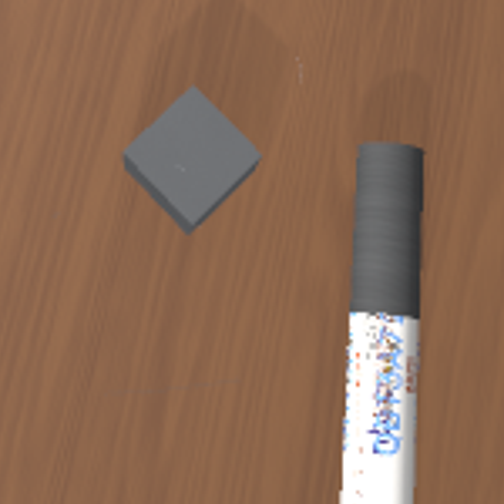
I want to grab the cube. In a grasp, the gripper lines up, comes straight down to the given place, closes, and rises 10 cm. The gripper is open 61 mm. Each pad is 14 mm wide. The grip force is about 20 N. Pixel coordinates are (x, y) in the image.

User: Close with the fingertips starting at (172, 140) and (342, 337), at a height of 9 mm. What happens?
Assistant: A finger hits the cube on the way in.
